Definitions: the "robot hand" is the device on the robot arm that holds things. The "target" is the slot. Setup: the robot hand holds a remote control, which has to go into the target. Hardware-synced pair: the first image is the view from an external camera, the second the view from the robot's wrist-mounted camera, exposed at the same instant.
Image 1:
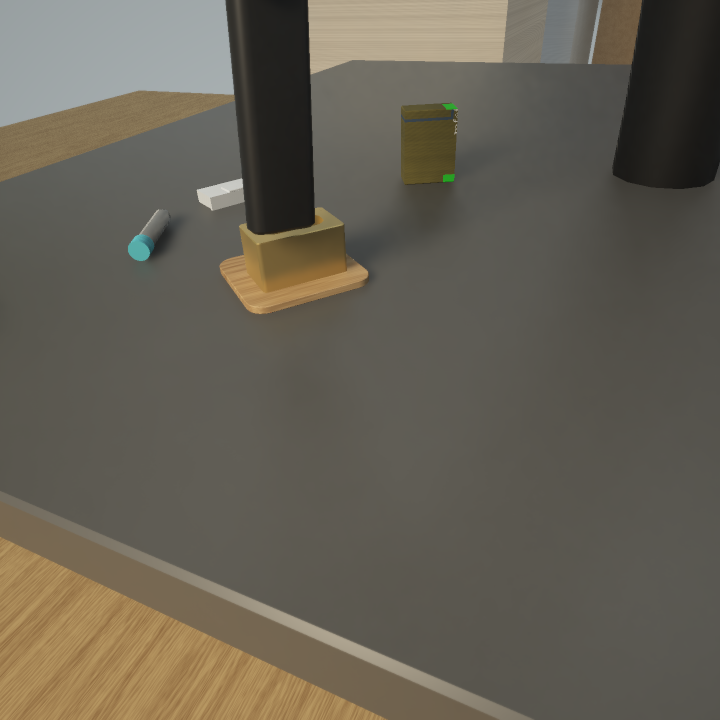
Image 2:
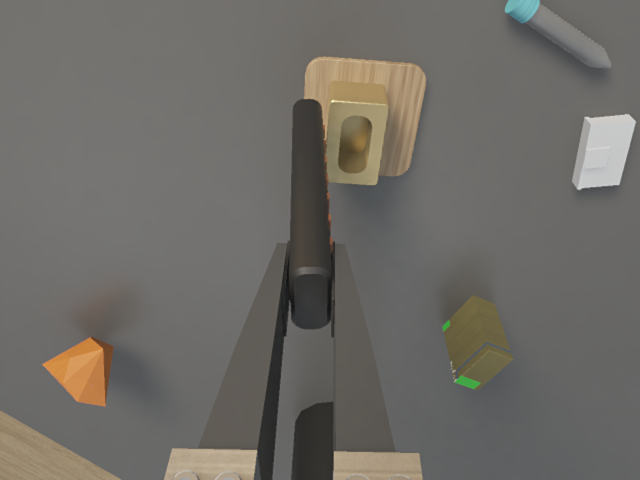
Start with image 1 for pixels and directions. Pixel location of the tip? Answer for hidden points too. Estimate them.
(281, 228)

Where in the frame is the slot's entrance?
(291, 224)

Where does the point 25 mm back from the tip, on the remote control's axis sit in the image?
(278, 169)

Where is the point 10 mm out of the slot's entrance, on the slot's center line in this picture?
(288, 204)

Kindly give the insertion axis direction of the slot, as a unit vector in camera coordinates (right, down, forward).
[0.04, 0.82, 0.58]

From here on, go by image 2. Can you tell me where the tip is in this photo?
(307, 126)

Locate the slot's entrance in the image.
(354, 145)

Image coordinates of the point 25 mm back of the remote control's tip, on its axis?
(308, 156)

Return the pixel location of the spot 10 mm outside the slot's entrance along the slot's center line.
(355, 155)

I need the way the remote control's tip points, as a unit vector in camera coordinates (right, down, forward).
[-0.03, -0.68, 0.73]

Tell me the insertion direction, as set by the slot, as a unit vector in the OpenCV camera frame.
[0.01, -0.61, 0.79]

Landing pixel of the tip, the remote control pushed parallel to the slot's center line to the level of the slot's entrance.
(308, 118)

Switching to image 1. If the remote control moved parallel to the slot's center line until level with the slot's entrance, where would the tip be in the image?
(284, 247)

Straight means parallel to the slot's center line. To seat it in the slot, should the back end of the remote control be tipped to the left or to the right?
left

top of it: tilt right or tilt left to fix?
left

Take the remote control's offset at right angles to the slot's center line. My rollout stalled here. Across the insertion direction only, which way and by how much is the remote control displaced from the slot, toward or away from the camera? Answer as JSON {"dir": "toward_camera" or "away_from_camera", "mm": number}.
{"dir": "toward_camera", "mm": 27}

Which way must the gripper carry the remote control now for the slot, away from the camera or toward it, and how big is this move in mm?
Away from the camera, 27 mm.

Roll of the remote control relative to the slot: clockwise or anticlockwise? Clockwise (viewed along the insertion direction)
Anticlockwise

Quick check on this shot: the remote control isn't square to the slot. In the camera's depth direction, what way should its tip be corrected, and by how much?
Away from the camera, 5°

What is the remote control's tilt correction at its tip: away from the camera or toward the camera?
The tip needs 5° away from the camera.

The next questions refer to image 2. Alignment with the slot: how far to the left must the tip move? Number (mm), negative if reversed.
-23

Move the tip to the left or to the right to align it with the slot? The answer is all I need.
Right

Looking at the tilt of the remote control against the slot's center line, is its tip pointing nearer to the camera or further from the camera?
Nearer

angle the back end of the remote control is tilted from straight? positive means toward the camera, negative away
-5°
